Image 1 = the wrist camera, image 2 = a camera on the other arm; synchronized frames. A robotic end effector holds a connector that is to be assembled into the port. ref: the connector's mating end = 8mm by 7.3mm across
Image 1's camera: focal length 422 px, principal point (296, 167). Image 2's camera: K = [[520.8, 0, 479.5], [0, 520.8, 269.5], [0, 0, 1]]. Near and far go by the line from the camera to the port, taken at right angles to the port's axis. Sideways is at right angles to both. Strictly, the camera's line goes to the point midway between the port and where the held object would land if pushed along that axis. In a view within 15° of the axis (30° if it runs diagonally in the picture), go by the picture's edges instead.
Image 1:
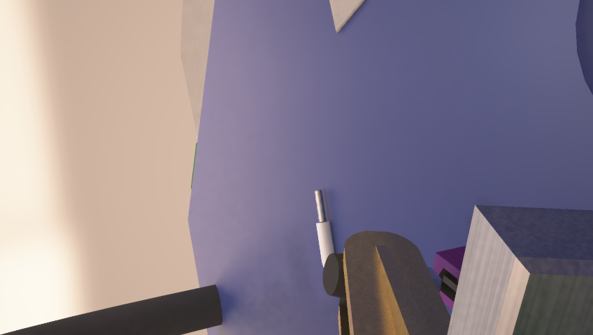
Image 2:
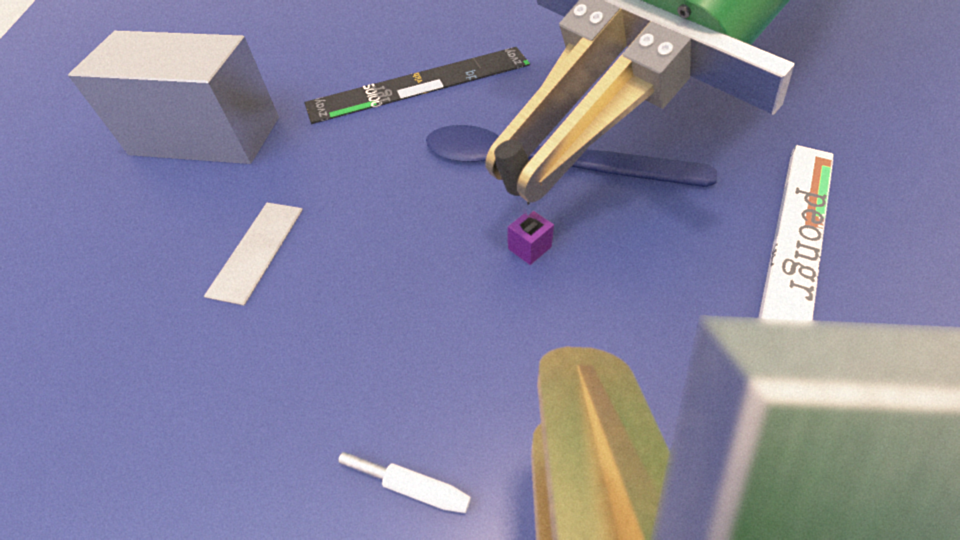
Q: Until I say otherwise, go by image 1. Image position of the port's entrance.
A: (448, 284)
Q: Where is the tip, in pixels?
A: (432, 284)
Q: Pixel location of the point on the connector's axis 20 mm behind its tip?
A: (368, 277)
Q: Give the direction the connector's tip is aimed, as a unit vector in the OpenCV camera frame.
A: [0.94, 0.16, 0.29]
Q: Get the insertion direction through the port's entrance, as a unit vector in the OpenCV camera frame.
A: [0.93, -0.11, 0.36]
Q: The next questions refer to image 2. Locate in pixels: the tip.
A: (528, 206)
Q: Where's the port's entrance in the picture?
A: (530, 225)
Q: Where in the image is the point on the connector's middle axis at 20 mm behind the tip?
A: (515, 170)
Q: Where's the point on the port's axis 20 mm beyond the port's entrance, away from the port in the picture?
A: (532, 191)
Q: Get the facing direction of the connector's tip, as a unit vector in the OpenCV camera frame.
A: [0.32, 0.61, 0.73]
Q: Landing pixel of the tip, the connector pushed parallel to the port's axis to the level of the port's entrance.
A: (528, 219)
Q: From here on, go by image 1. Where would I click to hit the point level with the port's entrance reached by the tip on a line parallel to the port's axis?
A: (454, 278)
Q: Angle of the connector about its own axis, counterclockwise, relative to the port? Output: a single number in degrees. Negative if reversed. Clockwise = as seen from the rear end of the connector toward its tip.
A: -2
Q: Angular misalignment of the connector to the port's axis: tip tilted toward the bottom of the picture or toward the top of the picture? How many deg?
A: 16° down
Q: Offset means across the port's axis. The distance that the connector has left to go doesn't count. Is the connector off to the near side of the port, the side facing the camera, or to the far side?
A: near
